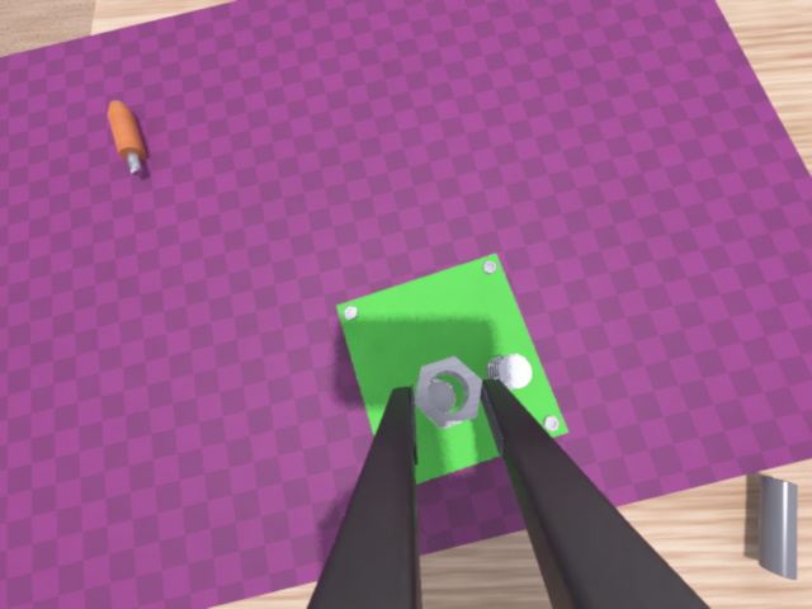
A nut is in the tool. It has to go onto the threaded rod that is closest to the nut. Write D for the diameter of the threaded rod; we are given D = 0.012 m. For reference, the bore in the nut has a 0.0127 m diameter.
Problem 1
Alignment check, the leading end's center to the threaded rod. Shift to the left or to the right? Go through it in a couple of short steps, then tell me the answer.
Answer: Leading end at [444, 393], threaded rod at [438, 397]
Gap along the axis ≈ 2.8 mm
Pushed straight on, it lands at [444, 393]
Its miss has a component of 5.8 px to the right
Scale that way ≈ 2.92 px/mm
Offset = 5.8 / 2.92 = 2.0 mm
Answer: left

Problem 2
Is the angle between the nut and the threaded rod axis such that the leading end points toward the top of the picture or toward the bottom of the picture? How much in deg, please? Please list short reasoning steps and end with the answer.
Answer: Leading end at [444, 393]
10 mm back along its center line: [448, 391]
If it were straight, that would be at [447, 395]
The difference has a component of 4.5 px toward the top of the picture
At about 3.37 px/mm, that's 4.5 / 3.37 = 1.3 mm
Its tail end leans asin(1.3 / 10) = 7° that way, so its leading end points toward the bottom of the picture
Answer: down, 7 deg

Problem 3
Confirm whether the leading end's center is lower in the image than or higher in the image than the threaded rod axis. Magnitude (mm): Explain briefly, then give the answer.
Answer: Leading end at [444, 393], threaded rod at [438, 397]
Gap along the axis ≈ 2.8 mm
Pushed straight on, it lands at [444, 393]
Its miss has a component of 4.1 px toward the top of the picture
Scale that way ≈ 3.01 px/mm
Offset = 4.1 / 3.01 = 1.4 mm
Answer: higher, 1.4 mm
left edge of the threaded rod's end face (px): [421, 397]
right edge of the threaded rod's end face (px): [455, 397]
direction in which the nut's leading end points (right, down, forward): [0.00, 0.32, 0.95]
